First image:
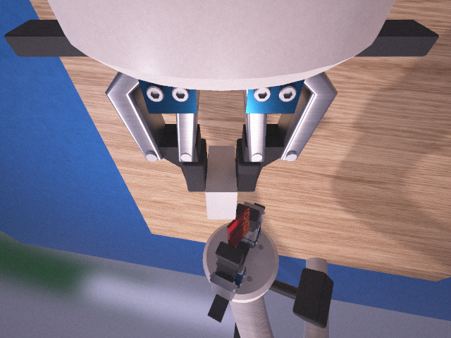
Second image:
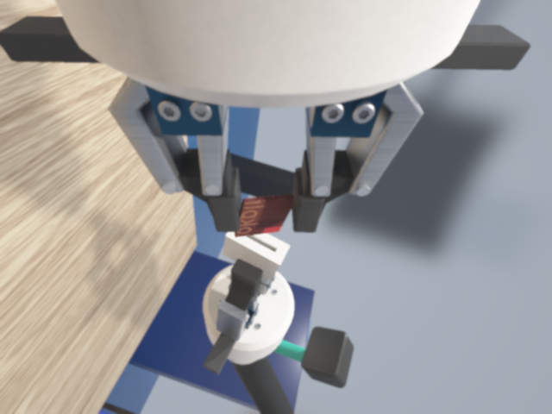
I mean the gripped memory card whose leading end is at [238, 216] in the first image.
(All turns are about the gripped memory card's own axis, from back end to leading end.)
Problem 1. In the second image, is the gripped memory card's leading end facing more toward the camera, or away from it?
away

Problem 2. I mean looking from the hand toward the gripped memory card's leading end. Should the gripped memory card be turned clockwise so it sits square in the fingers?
yes

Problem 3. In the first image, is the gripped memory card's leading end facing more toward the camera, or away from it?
toward

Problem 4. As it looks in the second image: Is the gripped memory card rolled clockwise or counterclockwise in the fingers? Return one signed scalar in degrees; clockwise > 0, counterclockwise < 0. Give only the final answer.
-15

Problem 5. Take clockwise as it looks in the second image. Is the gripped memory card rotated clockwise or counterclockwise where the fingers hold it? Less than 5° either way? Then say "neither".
counterclockwise
